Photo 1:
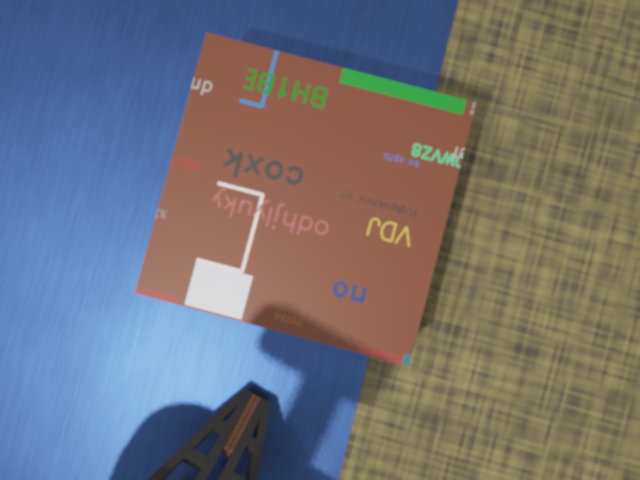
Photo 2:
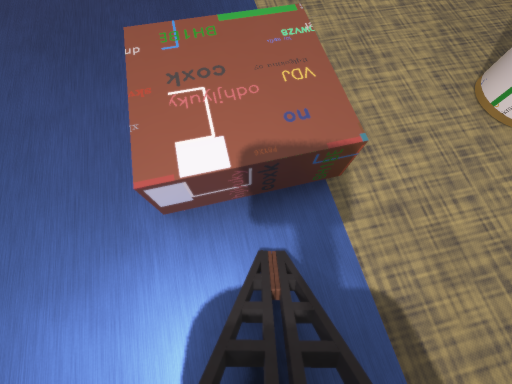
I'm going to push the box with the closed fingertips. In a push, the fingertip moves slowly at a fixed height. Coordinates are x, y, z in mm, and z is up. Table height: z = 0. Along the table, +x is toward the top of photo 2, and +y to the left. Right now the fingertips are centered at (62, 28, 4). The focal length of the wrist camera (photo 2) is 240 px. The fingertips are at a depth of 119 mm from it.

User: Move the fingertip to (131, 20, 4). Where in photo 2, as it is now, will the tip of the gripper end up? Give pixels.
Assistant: (282, 138)

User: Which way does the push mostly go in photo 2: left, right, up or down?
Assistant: up

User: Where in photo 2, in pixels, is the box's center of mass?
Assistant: (235, 103)

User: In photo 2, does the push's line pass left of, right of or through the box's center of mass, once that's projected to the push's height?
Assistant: Right of it

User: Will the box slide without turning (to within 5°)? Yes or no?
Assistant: No
